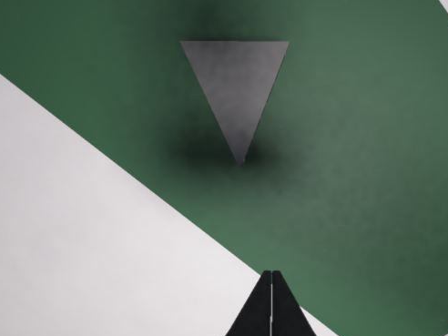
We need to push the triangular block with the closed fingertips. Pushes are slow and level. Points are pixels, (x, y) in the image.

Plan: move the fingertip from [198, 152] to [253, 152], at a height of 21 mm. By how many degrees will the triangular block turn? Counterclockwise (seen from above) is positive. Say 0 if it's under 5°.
23
